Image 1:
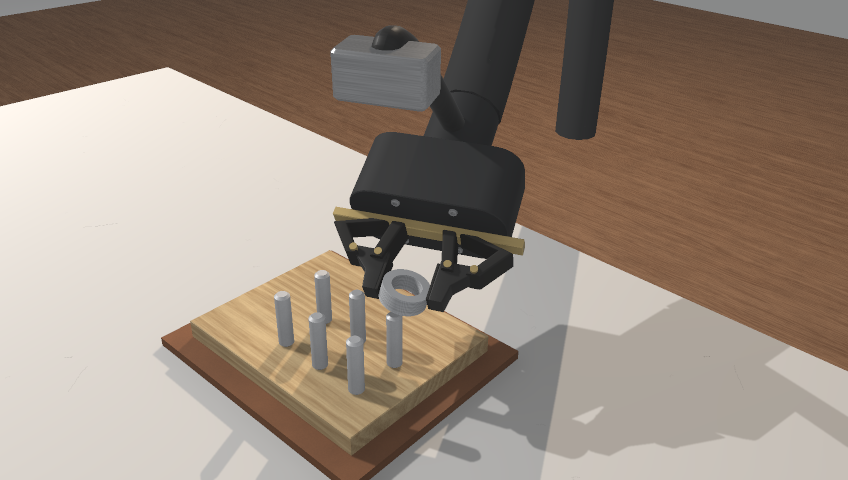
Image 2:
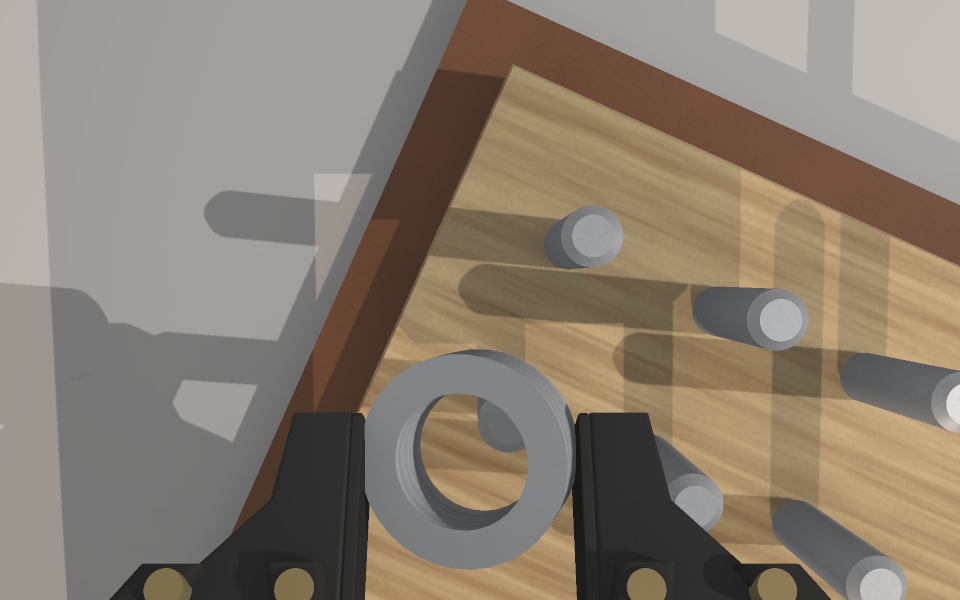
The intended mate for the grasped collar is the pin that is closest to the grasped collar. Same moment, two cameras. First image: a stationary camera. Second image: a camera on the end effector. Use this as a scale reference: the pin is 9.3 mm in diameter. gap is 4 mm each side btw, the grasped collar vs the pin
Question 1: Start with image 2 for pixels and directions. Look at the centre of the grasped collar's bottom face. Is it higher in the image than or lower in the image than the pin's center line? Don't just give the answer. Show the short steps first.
Leading end at (480, 447), pin at (508, 423)
Gap along the axis ≈ 9.9 mm
Pushed straight on, it lands at (480, 435)
Its miss has a component of 11.5 px toward the bottom of the picture
Scale that way ≈ 6.68 px/mm
Offset = 11.5 / 6.68 = 1.7 mm
=> lower
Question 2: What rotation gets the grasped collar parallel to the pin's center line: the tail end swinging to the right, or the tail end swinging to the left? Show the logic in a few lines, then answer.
Leading end at (480, 447)
10 mm back along its center line: (461, 461)
If it were straight, that would be at (480, 462)
The difference has a component of 19.5 px to the left
At about 7.88 px/mm, that's 19.5 / 7.88 = 2.5 mm
Its tail end leans asin(2.5 / 10) = 14° that way, so its leading end points to the right
=> right
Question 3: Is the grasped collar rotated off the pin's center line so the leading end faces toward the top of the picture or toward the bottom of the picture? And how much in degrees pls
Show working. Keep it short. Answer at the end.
Leading end at (480, 447)
10 mm back along its center line: (461, 461)
If it were straight, that would be at (480, 462)
The difference has a component of 1.0 px toward the top of the picture
At about 7.83 px/mm, that's 1.0 / 7.83 = 0.1 mm
Its tail end leans asin(0.1 / 10) = 1° that way, so its leading end points toward the bottom of the picture
=> down, 1°
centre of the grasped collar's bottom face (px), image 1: (402, 299)
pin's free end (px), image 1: (394, 314)
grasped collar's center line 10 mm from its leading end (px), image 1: (406, 286)
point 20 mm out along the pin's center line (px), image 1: (394, 284)
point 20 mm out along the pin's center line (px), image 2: (514, 449)
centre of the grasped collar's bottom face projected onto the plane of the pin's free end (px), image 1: (402, 313)
